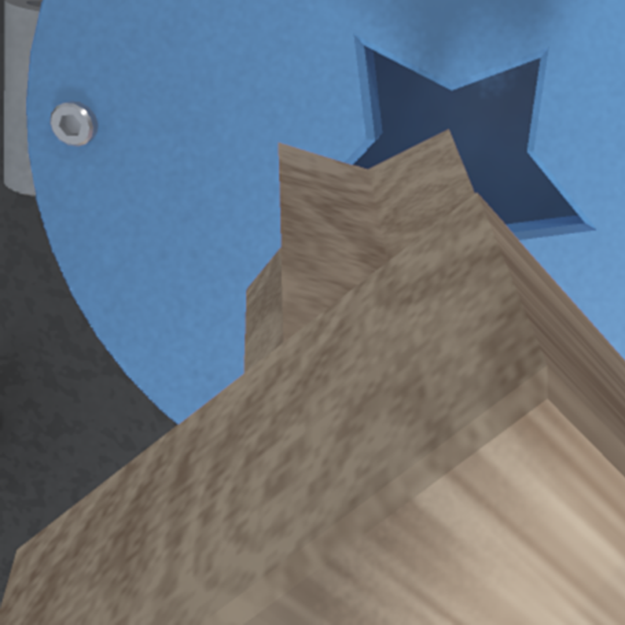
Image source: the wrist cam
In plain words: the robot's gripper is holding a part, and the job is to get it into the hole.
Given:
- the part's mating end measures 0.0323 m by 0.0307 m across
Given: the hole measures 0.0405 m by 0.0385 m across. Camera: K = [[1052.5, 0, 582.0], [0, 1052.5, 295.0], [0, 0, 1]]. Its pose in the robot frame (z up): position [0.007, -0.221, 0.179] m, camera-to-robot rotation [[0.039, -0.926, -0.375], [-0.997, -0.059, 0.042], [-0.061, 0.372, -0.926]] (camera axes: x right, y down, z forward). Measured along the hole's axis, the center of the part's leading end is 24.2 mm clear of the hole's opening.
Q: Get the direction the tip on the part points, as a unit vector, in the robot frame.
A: [0.13, 0.31, -0.94]
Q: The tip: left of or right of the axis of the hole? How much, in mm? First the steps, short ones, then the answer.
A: Tip at [374, 238], hole at [449, 171]
Gap along the axis ≈ 24.2 mm
Pushed straight in, it lands at [414, 185]
Its miss has a component of 35.5 px left
Scale that way ≈ 6.78 px/mm
Offset = 35.5 / 6.78 = 5.2 mm
So: left, 5.2 mm
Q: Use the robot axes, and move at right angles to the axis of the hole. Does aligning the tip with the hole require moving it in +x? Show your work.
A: Move right ≈ 5.2 mm, along [0.04, -1.00, 0.00]
Move down in the image ≈ -2.1 mm, along [-1.00, -0.04, 0.00]
x: 5.2 × 0.04 + -2.1 × -1.0 = 2.3 mm
So: yes
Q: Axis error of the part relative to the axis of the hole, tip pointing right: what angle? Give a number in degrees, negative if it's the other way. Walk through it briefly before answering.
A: Tip at [374, 238]
50 mm back along its center line: [424, 499]
If it were straight, that would be at [224, 436]
The difference has a component of 182.3 px right
At about 11.79 px/mm, that's 182.3 / 11.79 = 15.5 mm
Its rear end leans asin(15.5 / 50) = 18° that way, so its tip points left
So: -18
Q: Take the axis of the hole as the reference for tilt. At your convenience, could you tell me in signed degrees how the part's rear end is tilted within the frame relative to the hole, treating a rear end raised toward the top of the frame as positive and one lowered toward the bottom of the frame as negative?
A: -8°
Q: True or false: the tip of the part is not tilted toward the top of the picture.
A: False
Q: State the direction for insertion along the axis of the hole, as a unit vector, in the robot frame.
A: [0.00, 0.00, -1.00]
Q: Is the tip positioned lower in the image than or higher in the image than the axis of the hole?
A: lower
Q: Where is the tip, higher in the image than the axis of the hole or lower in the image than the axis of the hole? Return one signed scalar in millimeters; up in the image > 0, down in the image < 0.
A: -2.1
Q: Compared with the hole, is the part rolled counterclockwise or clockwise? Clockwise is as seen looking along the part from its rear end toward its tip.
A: counterclockwise
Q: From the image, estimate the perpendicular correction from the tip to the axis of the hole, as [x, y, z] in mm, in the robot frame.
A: [2.3, -5.2, 0.0]
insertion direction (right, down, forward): [0.06, -0.37, 0.93]
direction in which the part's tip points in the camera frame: [-0.25, -0.49, 0.83]
